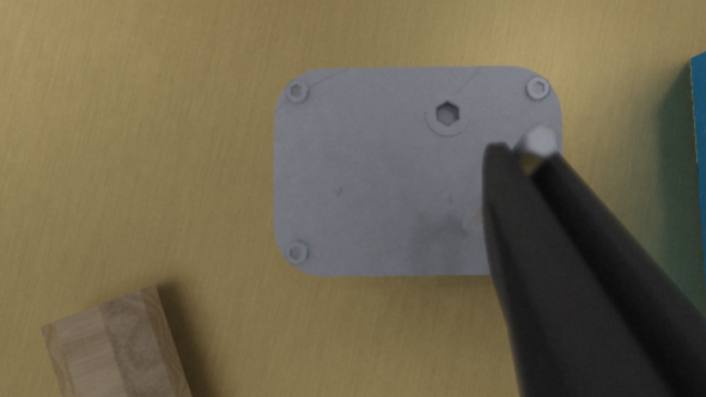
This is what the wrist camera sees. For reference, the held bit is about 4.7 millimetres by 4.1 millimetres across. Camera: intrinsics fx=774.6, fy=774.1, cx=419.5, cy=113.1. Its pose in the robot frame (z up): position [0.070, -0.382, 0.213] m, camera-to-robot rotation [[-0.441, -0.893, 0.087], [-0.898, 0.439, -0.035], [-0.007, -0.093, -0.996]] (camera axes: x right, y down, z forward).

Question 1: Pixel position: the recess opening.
(448, 113)
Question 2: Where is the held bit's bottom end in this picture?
(471, 222)
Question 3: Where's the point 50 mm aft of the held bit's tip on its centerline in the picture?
(513, 173)
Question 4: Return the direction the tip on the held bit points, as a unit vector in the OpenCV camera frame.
[-0.06, 0.28, 0.96]
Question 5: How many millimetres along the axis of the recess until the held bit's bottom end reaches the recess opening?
Hard to tell from nearly end-on: probably 0 to 19 mm. A look from the side would help.
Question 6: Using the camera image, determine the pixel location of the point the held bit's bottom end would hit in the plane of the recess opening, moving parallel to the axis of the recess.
(468, 220)
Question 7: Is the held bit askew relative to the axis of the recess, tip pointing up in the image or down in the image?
Down
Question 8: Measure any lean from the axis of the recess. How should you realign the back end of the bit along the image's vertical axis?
Tilt it down
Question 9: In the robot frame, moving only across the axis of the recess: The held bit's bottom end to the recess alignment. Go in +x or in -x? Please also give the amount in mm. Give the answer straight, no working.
+x, 23.9 mm
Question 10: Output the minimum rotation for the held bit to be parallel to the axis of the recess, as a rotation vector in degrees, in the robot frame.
[-8, -8, 0]
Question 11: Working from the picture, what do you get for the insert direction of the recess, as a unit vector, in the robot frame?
[0.00, 0.00, -1.00]
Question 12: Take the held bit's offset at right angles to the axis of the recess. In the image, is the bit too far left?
No
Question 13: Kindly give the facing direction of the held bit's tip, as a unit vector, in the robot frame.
[-0.14, 0.15, -0.98]
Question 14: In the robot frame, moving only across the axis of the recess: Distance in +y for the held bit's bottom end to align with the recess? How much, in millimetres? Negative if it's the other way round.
-6.6
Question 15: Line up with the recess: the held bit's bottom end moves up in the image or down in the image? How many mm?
Up, 24.4 mm
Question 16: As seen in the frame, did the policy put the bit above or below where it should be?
Below
